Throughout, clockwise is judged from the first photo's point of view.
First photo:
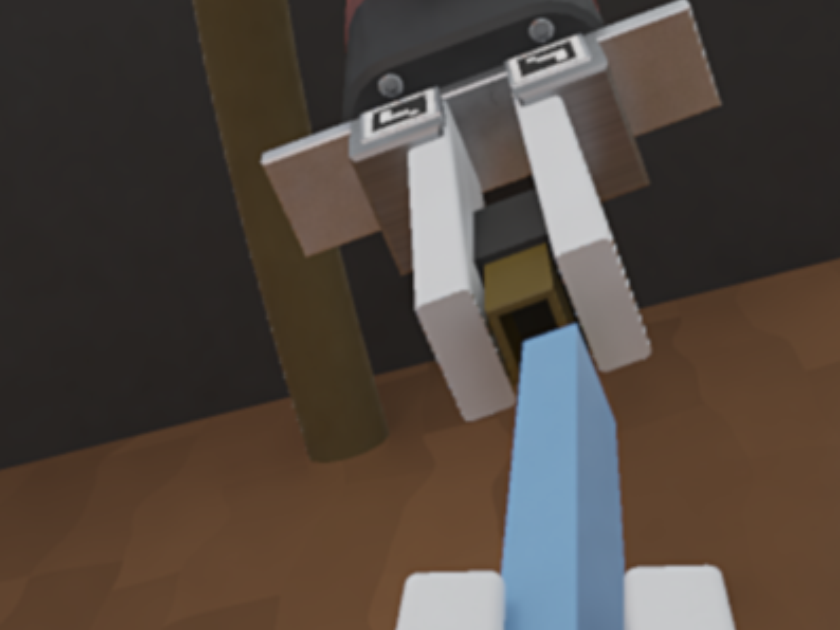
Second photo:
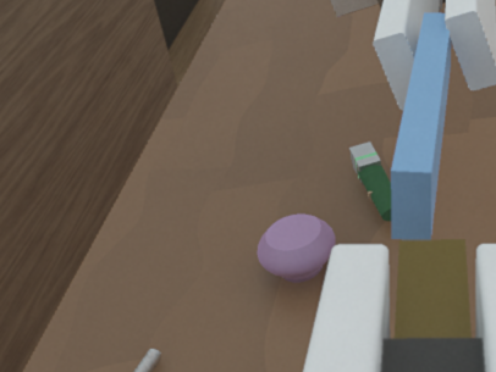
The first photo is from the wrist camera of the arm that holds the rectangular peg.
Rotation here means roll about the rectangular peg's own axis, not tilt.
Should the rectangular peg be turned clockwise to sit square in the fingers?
Yes
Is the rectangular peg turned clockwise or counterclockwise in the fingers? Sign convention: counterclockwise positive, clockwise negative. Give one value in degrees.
20
